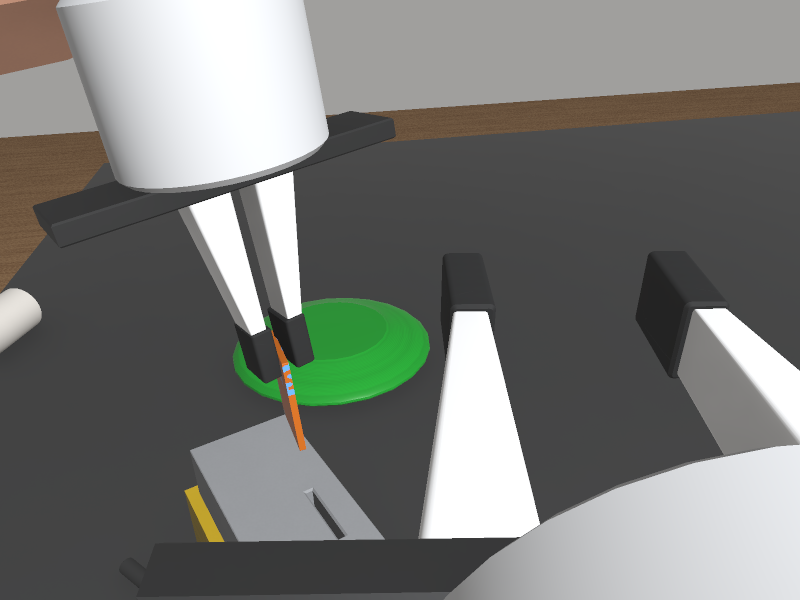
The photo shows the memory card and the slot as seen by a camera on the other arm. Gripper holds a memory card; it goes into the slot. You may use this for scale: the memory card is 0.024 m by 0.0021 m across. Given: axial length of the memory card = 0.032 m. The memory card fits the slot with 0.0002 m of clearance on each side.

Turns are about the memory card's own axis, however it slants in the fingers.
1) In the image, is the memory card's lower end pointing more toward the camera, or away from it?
Away
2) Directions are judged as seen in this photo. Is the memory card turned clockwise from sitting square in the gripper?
Yes
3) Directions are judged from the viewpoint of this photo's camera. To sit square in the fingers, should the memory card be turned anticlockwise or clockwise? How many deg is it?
15 degrees anticlockwise
